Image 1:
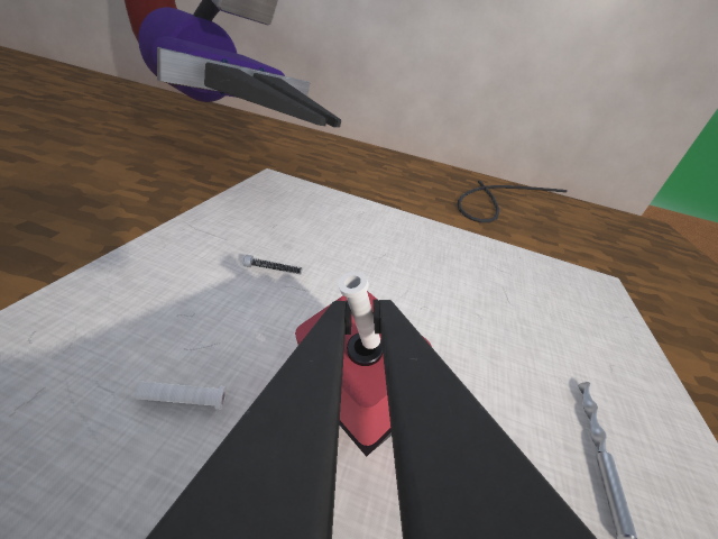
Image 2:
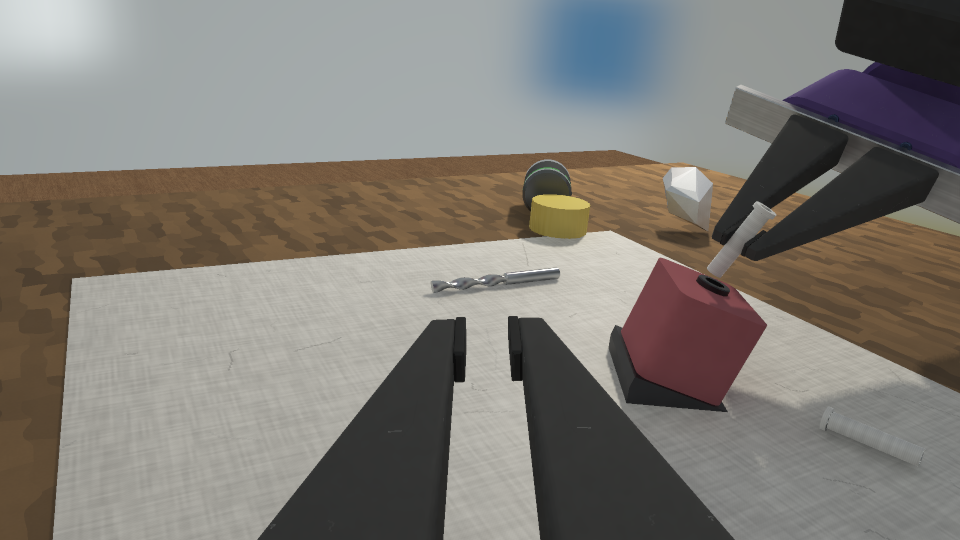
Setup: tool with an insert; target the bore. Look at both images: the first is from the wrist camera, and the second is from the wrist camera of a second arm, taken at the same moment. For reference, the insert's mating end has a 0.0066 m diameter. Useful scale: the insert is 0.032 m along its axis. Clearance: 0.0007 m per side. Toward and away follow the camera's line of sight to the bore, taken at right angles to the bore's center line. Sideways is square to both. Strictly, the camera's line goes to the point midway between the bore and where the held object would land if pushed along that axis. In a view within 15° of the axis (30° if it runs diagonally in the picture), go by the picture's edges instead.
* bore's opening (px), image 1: [365, 346]
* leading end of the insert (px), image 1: [371, 340]
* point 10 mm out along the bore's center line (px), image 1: [364, 330]
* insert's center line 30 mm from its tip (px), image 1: [354, 286]
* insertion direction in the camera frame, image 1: [0.02, 0.70, 0.72]
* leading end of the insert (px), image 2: [713, 272]
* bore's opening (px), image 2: [714, 282]
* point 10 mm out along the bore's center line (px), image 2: [726, 260]
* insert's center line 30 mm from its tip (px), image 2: [762, 212]
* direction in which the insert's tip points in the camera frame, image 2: [-0.48, 0.77, 0.42]
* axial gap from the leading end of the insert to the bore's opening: 3 mm
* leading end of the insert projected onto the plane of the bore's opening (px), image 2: [709, 279]
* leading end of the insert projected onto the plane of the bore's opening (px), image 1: [371, 346]
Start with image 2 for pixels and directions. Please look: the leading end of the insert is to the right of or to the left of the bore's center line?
left
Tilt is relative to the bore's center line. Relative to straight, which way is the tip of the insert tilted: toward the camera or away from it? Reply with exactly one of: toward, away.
away
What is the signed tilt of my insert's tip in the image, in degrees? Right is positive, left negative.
-10°
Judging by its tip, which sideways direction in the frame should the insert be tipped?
Right
